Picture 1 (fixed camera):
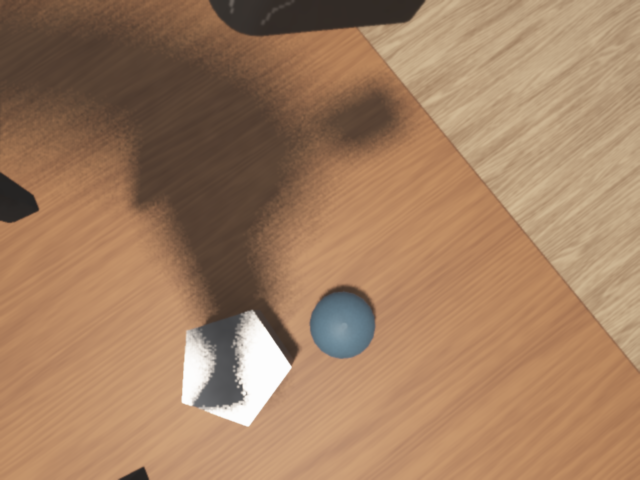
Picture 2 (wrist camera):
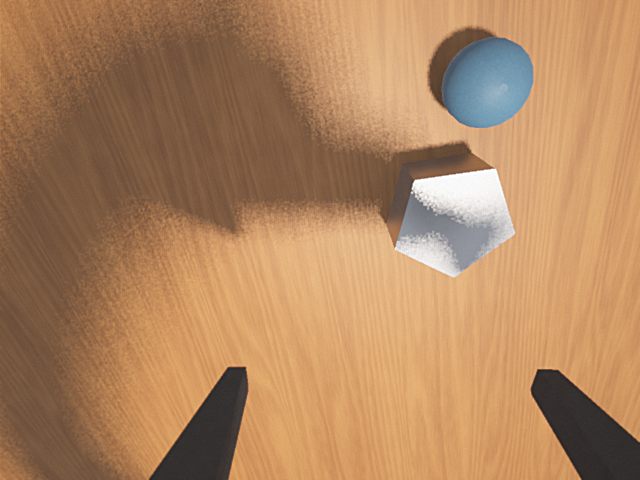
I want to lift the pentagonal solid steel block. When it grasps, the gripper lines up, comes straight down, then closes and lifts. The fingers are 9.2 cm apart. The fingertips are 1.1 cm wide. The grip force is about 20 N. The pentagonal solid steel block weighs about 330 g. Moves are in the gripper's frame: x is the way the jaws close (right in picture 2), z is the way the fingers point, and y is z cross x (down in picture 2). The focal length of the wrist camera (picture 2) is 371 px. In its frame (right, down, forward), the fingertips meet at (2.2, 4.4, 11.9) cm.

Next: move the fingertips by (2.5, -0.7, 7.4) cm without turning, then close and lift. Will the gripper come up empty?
Yes.
